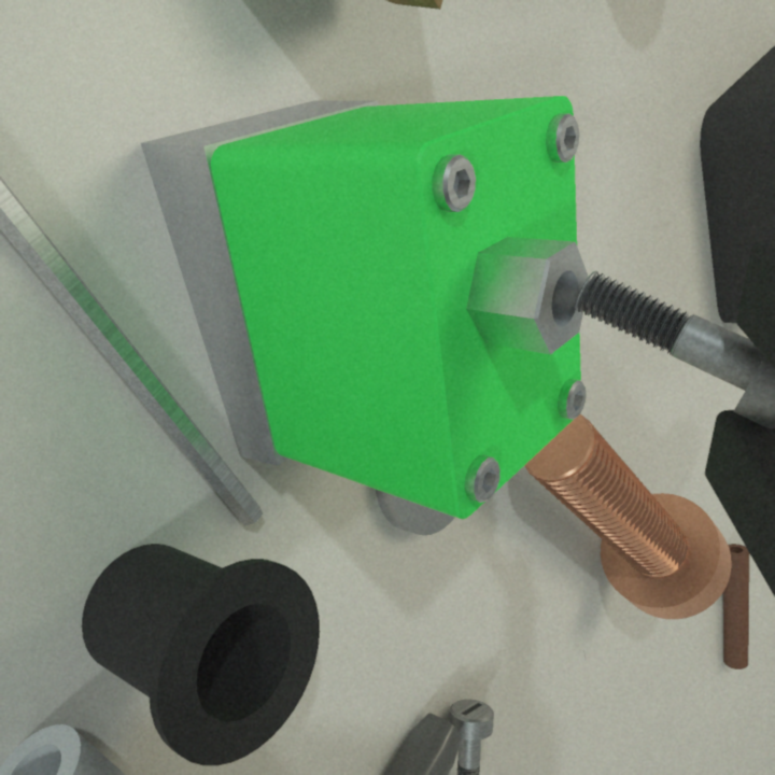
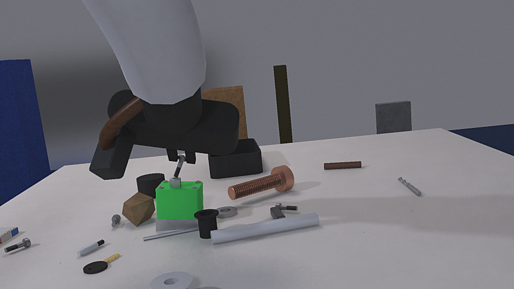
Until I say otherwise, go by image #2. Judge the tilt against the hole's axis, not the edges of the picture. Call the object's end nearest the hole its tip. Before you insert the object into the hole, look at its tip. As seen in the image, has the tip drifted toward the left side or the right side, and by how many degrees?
The left side, 21.5 degrees
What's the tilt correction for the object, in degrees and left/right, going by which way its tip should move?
21.5° right
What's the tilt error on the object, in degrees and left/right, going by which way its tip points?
21.5° left
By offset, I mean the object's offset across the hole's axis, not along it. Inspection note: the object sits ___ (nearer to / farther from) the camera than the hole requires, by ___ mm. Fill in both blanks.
Farther from, 3.3 mm
